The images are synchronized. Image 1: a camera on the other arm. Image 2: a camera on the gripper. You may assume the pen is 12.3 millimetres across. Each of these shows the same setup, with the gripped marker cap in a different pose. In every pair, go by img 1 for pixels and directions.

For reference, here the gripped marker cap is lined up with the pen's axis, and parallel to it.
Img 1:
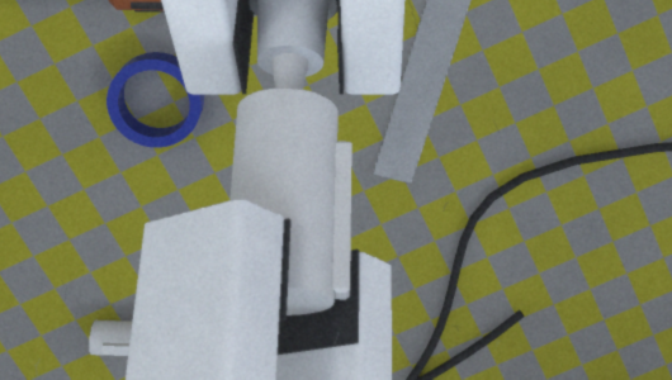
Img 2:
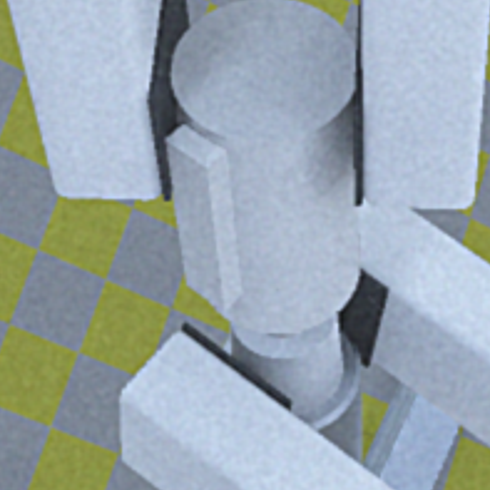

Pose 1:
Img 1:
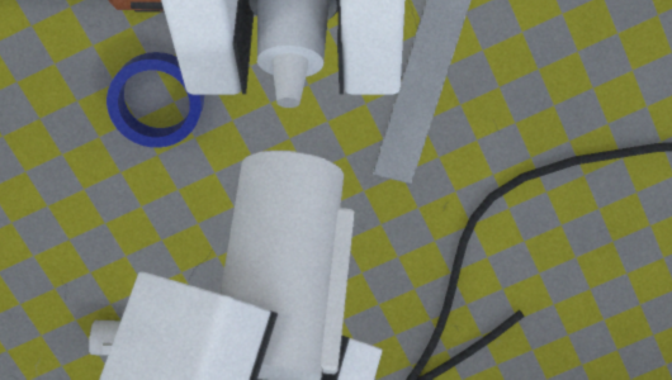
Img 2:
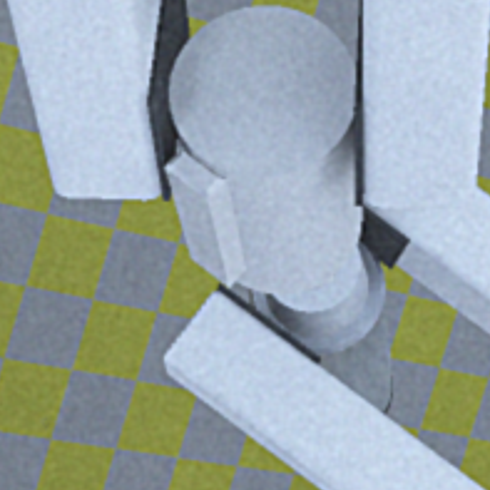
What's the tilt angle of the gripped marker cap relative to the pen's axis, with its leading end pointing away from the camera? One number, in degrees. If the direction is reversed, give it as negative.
-3
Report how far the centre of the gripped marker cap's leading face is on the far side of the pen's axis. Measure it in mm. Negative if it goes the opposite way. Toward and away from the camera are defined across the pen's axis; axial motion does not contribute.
1.4
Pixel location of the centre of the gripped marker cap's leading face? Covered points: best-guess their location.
[293, 168]
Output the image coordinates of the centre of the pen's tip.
[288, 102]
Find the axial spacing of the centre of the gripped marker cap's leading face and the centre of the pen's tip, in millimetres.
10.9 mm

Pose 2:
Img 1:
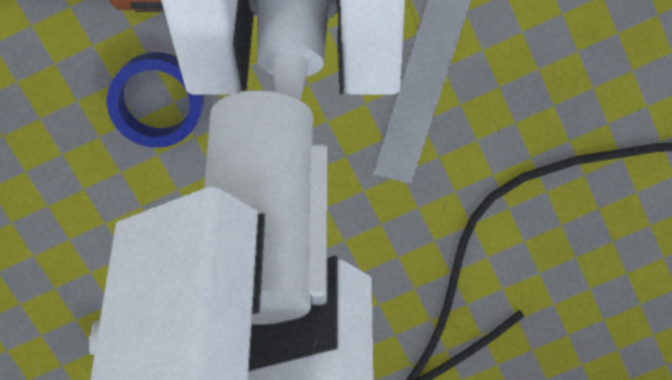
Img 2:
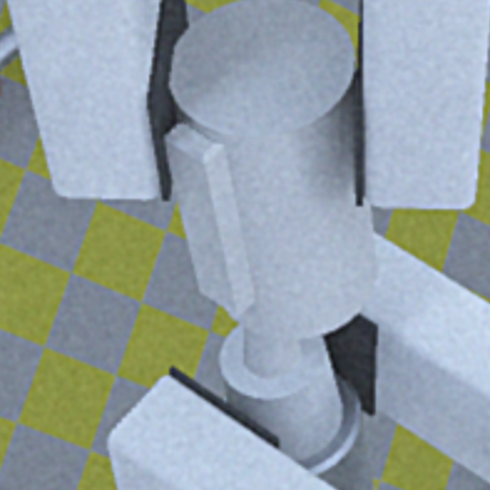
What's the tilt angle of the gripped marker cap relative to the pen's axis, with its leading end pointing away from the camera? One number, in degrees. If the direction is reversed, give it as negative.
3
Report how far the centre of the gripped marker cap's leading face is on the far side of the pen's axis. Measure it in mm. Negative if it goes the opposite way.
-1.4
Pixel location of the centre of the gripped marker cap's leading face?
[261, 115]
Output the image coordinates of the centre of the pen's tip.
[288, 102]
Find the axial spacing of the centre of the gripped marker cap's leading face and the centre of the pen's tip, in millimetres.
3.2 mm

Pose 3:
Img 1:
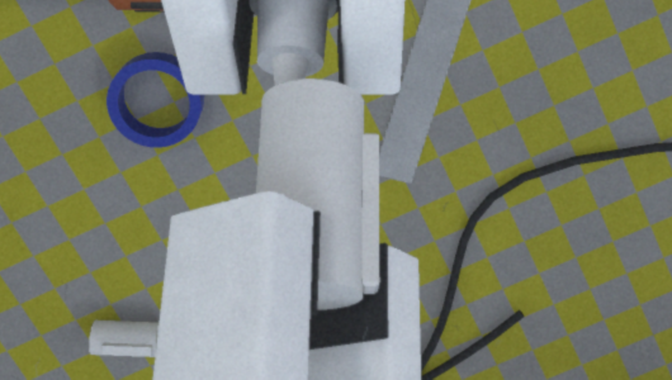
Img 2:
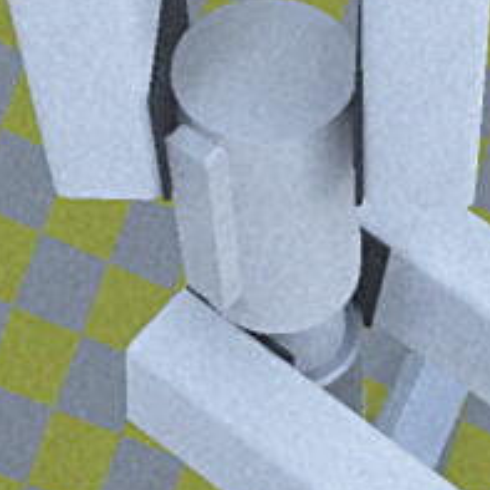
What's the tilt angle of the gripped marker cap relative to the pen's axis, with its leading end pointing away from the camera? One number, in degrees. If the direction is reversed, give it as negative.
0
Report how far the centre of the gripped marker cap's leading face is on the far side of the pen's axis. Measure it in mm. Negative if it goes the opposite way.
-3.2
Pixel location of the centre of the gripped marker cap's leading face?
[313, 101]
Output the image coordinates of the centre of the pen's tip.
[288, 102]
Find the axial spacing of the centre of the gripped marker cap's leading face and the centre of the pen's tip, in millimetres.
1.2 mm

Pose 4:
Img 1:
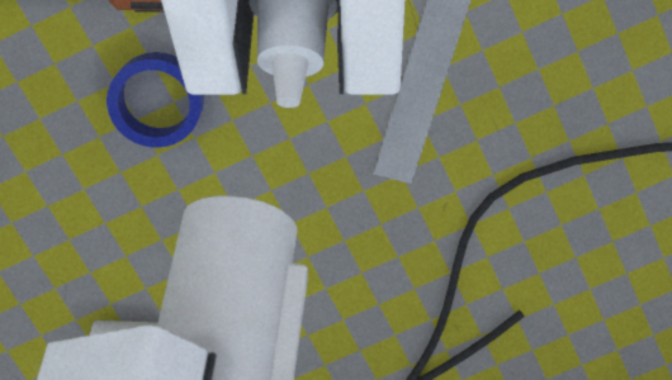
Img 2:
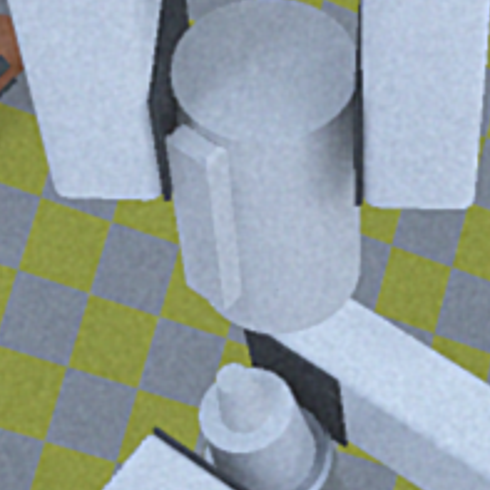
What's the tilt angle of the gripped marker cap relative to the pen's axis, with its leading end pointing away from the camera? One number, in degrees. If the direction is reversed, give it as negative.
6
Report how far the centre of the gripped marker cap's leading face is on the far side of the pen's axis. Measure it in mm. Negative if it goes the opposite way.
-8.2
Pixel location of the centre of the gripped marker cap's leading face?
[240, 222]
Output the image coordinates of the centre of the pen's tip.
[288, 102]
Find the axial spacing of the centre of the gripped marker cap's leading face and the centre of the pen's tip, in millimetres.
23.4 mm

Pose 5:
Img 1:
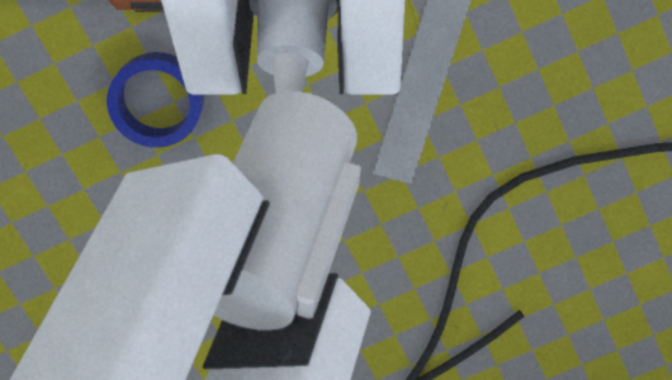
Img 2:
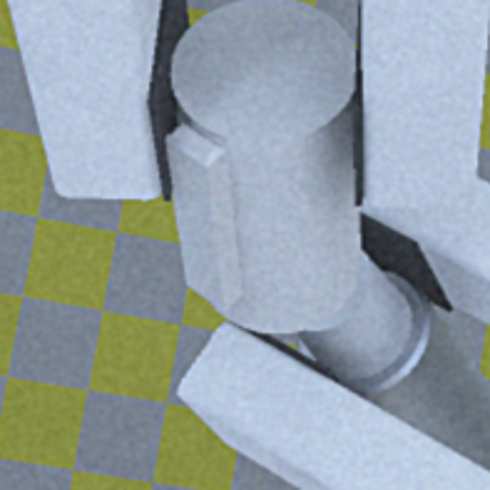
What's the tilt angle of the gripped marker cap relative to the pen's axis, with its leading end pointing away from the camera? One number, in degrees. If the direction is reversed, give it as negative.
13
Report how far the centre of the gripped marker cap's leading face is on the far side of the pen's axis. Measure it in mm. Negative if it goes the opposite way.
-3.6
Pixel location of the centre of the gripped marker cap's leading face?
[307, 125]
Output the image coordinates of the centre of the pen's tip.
[288, 102]
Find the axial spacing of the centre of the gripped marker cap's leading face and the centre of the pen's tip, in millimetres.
5.7 mm
